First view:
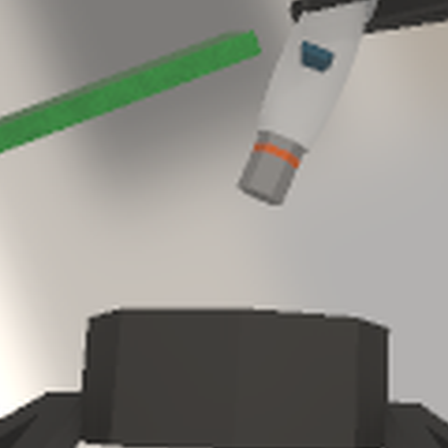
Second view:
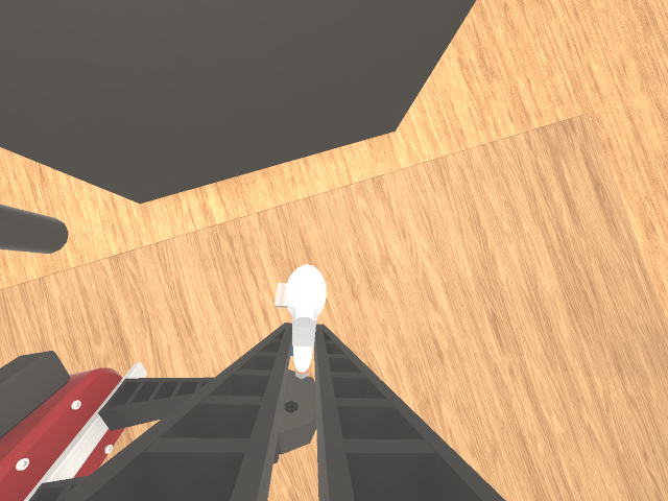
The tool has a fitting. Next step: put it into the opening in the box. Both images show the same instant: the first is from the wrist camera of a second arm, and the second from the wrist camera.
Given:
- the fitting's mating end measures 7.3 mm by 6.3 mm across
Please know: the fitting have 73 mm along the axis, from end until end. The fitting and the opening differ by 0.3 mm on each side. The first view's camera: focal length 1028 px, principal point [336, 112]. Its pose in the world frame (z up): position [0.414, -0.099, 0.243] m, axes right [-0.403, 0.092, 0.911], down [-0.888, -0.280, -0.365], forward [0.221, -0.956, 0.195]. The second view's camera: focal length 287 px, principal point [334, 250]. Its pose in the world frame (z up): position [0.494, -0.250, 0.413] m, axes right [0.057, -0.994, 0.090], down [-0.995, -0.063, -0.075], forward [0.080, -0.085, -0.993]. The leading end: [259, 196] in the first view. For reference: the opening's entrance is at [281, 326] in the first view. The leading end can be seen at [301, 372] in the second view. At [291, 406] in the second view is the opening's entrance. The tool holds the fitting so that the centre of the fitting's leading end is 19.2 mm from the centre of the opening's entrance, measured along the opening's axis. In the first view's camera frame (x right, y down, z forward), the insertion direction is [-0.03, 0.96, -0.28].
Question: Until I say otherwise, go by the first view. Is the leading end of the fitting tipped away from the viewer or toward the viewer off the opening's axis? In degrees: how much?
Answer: Toward, 0.2°

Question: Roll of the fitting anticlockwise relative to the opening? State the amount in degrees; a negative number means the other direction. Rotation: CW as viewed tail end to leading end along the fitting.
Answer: 0.0

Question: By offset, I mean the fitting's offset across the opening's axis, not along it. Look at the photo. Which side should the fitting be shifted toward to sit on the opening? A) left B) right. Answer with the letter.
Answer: B

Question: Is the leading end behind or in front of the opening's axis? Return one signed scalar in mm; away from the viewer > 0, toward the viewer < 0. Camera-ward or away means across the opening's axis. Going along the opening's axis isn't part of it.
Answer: 4.4
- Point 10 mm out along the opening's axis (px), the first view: [284, 254]
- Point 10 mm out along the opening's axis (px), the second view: [291, 391]
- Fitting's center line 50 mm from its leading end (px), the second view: [304, 314]
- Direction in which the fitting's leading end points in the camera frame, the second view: [-0.10, 0.75, 0.65]
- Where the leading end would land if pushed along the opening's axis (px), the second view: [299, 400]
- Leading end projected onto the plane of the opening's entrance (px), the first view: [252, 327]
